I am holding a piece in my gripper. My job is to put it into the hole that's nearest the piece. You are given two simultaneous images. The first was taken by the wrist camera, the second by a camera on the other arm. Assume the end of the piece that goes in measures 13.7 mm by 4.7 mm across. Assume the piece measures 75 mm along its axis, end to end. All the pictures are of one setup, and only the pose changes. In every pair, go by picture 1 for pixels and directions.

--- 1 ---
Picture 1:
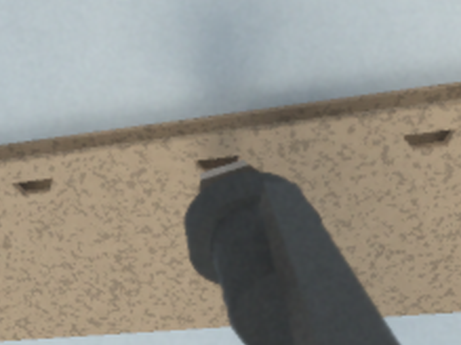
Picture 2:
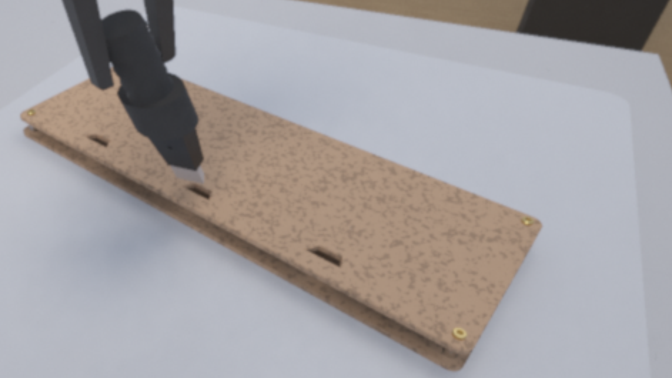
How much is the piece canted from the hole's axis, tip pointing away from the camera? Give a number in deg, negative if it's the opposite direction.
21
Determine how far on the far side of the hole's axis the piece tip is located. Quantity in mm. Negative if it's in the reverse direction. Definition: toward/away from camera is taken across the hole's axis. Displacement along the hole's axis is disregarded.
-2
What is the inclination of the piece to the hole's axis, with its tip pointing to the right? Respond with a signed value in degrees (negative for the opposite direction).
-6
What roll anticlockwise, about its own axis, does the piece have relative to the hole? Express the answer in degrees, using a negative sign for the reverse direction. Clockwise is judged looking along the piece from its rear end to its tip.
7
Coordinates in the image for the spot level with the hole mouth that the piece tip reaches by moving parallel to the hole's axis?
(222, 159)
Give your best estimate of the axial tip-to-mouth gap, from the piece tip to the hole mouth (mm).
7 mm

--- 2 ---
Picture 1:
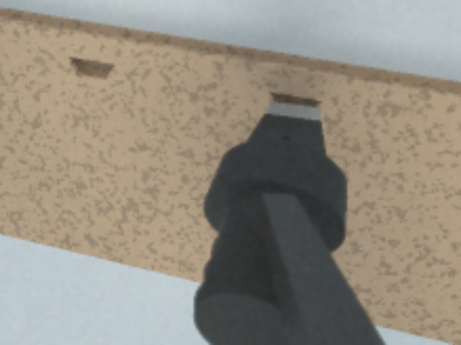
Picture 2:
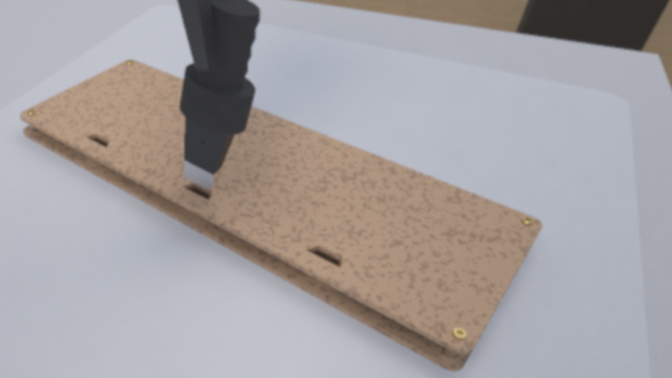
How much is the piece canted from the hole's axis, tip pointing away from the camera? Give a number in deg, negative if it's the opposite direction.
-1
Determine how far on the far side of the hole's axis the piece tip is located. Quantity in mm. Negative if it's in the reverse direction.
0
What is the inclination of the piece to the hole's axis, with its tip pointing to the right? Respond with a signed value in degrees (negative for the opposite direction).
8
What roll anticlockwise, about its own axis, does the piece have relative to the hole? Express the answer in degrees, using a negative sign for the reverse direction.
7
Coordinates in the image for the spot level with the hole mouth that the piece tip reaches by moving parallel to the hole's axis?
(294, 104)
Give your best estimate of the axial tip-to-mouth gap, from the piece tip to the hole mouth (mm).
5 mm

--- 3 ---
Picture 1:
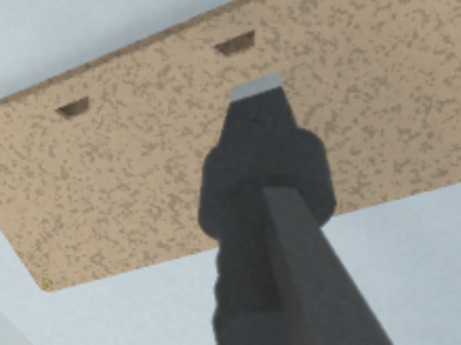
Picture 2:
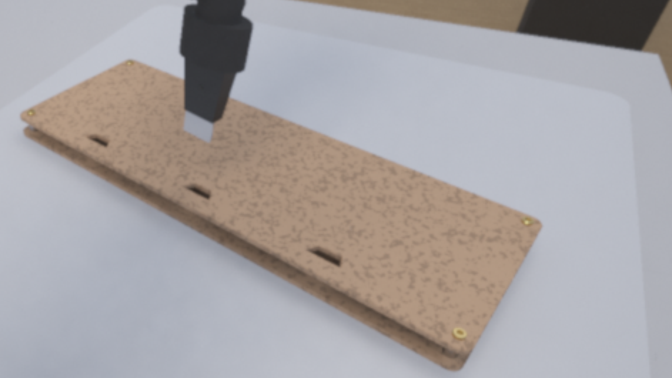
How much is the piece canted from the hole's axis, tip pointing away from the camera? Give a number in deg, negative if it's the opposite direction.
-7
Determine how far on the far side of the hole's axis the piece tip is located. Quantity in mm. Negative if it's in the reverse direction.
3
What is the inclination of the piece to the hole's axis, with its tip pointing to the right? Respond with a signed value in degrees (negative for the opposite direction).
1
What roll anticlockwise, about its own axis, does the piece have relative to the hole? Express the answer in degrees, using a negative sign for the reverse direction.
0
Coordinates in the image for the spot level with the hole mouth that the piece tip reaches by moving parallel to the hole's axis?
(256, 55)
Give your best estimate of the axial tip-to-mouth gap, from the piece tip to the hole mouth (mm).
23 mm

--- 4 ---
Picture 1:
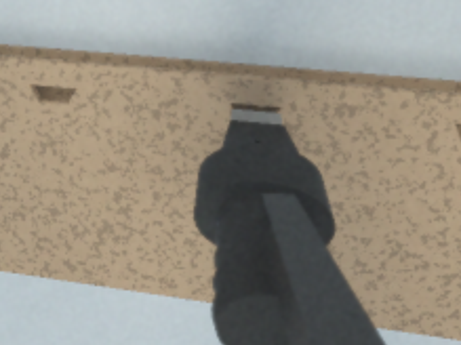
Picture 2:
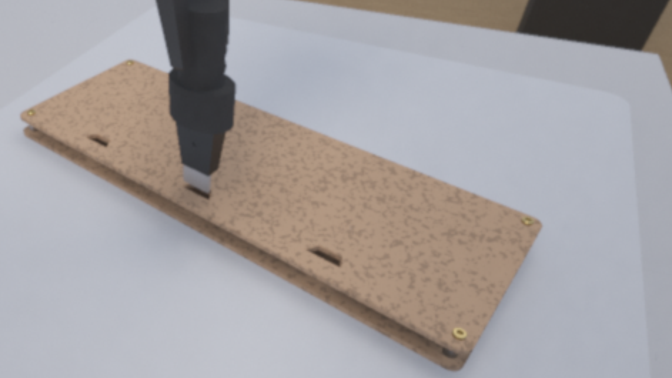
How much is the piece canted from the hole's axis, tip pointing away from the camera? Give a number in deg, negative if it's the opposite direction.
0
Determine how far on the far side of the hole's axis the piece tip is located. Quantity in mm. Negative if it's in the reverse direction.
0
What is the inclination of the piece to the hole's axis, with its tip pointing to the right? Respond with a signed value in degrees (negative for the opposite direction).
0
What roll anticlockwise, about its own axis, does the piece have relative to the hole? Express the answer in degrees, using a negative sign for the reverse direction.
0
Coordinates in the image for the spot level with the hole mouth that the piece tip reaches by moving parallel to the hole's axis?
(254, 114)
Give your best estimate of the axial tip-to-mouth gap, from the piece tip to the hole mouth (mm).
3 mm
